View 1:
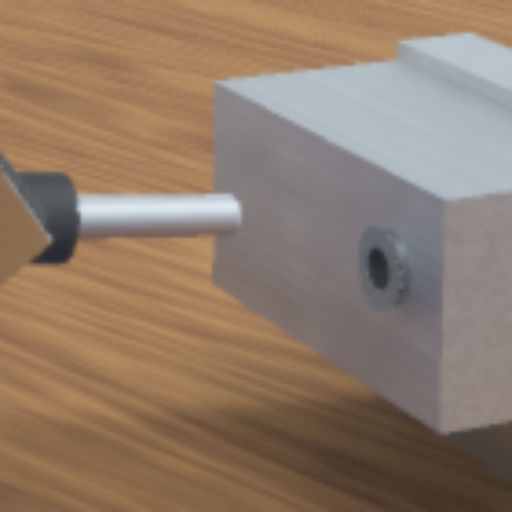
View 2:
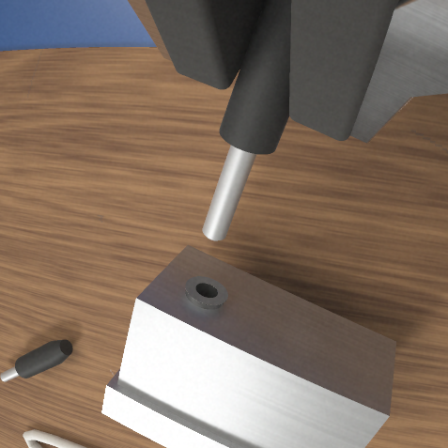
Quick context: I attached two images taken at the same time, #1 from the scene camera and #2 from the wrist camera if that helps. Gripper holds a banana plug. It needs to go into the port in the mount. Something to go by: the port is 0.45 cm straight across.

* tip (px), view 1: (235, 215)
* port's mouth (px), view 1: (378, 268)
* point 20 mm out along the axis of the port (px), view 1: (197, 296)
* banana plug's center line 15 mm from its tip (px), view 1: (91, 217)
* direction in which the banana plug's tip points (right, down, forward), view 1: [0.90, 0.03, 0.43]
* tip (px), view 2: (213, 235)
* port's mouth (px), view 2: (206, 290)
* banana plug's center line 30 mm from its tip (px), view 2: (276, 62)
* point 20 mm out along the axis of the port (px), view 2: (238, 201)
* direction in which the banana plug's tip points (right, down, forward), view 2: [-0.35, 0.75, 0.56]
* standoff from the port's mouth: 16.3 mm
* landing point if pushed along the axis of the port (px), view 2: (188, 310)
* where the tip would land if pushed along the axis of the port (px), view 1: (382, 194)
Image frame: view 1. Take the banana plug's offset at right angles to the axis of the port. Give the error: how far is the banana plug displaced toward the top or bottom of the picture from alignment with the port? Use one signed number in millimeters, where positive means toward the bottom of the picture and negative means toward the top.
-7.2 mm
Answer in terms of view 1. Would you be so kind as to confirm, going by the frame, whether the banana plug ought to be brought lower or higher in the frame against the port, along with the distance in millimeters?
Lower, 7.2 mm
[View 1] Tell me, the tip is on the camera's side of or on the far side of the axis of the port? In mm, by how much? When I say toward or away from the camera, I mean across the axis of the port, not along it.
camera's side, 3.1 mm
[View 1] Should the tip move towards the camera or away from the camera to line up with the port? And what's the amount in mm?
away, 3.1 mm
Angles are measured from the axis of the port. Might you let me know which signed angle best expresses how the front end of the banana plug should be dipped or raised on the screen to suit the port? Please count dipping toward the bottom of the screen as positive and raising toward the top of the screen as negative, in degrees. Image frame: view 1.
-6°
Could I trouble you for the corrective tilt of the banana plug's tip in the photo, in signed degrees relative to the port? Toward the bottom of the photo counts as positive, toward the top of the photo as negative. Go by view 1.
-6°
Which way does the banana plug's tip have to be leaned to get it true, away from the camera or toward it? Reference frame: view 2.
Toward
